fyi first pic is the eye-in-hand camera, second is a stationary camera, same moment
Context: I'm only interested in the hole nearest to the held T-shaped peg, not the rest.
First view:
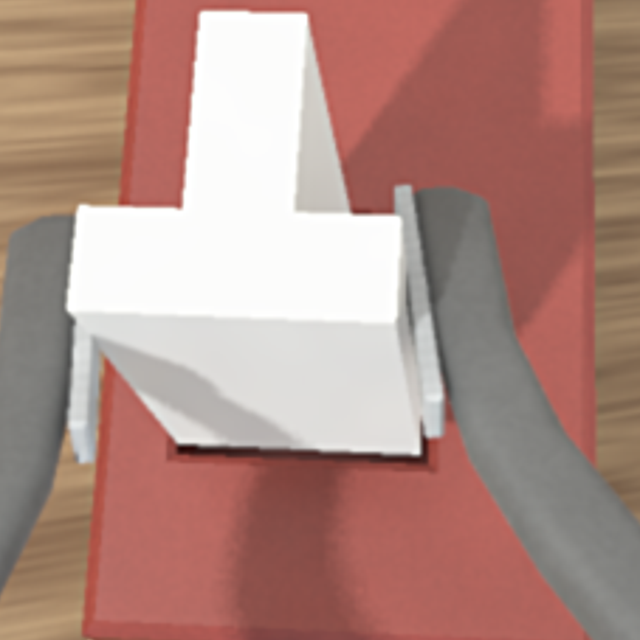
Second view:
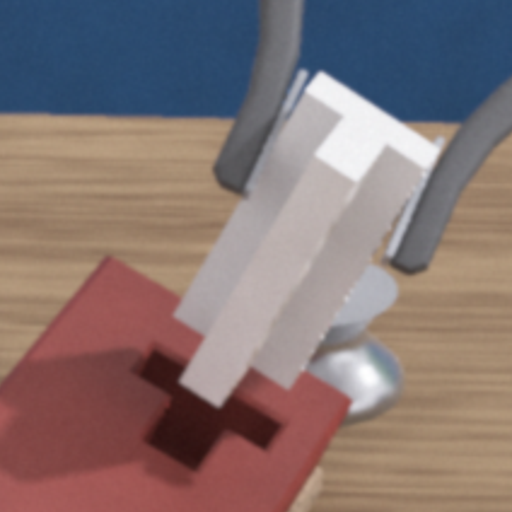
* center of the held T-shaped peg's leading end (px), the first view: [305, 330]
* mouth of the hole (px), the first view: [307, 334]
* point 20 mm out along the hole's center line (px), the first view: [297, 285]
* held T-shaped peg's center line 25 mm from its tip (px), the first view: [280, 263]
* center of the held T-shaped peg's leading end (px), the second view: [222, 363]
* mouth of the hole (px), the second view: [195, 417]
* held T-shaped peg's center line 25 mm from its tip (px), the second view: [284, 261]
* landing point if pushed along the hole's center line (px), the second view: [197, 409]
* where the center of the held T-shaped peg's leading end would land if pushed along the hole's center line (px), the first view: [310, 355]
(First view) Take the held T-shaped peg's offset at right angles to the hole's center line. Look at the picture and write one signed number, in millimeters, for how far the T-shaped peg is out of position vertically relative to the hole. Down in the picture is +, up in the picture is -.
+2.4 mm
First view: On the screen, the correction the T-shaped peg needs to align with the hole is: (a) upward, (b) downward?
(a) upward
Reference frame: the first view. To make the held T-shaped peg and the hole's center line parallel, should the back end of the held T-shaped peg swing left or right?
right
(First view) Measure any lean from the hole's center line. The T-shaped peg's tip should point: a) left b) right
a
